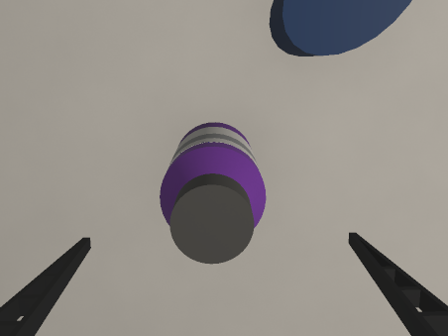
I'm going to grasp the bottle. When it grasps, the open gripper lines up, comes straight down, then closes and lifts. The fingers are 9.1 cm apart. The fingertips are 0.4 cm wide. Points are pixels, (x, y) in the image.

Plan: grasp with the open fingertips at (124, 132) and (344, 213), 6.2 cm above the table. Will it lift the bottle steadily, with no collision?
No.
